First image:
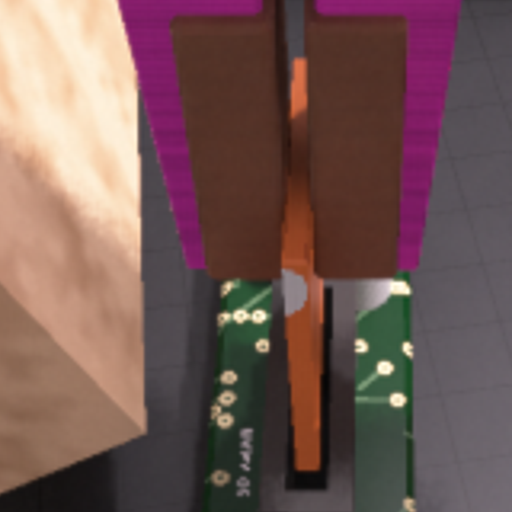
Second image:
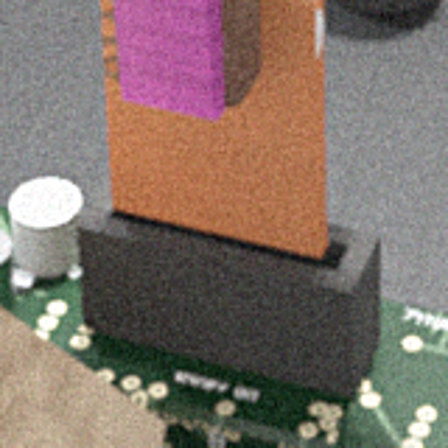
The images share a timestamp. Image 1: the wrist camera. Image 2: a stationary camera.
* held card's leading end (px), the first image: (310, 373)
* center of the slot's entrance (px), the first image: (310, 382)
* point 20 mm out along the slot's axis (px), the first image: (303, 257)
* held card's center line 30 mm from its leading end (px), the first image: (300, 170)
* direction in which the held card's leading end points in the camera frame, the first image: [0.02, 0.57, 0.82]
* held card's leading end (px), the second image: (218, 227)
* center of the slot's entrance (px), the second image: (227, 230)
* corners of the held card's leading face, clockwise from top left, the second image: (120, 196), (327, 246), (320, 258), (112, 209)
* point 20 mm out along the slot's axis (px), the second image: (222, 75)
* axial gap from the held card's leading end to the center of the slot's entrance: 0 mm
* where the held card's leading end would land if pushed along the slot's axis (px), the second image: (218, 228)
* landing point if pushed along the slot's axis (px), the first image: (311, 374)
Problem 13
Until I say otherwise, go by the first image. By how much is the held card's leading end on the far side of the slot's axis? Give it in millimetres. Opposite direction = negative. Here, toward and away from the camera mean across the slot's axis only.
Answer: 1
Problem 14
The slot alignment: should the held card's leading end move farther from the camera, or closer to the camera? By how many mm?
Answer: closer, 1 mm
